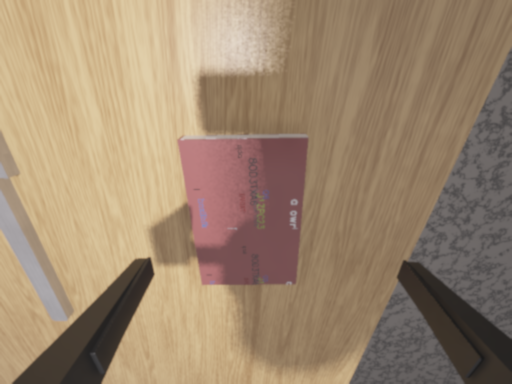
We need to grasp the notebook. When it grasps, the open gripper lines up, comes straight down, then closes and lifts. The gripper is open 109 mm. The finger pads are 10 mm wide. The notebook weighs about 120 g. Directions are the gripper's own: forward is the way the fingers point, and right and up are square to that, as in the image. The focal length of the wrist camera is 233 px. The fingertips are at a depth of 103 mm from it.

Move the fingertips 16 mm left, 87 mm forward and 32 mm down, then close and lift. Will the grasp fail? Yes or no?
No

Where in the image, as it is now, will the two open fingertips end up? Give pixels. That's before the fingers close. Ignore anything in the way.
[182, 217] and [312, 219]

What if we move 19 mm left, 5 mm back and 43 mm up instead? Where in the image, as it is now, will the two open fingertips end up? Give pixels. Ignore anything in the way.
[68, 180] and [388, 184]

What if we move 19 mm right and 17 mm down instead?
[199, 292] and [428, 295]

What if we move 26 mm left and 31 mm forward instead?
[129, 224] and [323, 227]

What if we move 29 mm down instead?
[163, 308] and [382, 311]
